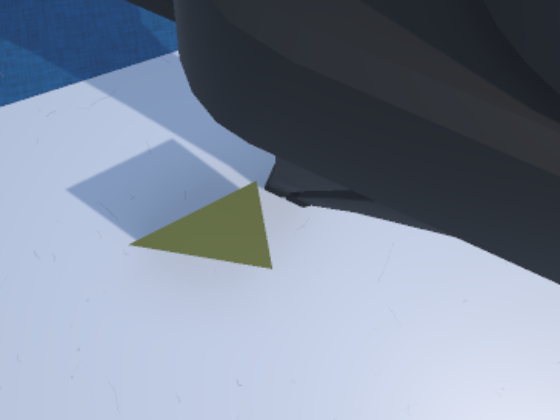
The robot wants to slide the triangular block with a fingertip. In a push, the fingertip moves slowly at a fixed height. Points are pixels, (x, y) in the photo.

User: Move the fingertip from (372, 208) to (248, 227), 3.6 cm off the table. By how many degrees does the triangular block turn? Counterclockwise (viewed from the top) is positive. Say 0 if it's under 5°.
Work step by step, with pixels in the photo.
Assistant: In the photo, it goes mostly left.
The center of mass is at (216, 231).
The push's line passes through the center of mass.
Pushing left, through the center of mass, slides it with almost no turn.
Answer: 0
